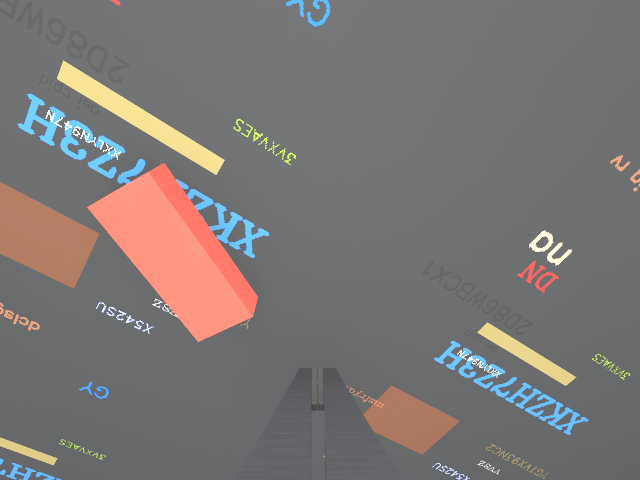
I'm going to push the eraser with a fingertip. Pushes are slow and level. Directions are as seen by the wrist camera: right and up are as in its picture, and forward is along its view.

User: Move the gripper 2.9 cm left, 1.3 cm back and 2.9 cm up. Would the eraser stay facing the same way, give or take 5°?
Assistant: Yes.

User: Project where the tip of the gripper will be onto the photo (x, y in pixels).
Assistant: [231, 300]

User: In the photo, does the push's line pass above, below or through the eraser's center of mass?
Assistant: Through it

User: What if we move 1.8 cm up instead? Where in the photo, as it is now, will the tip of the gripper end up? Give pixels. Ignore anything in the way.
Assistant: [317, 321]

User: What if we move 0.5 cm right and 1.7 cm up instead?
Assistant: [332, 326]
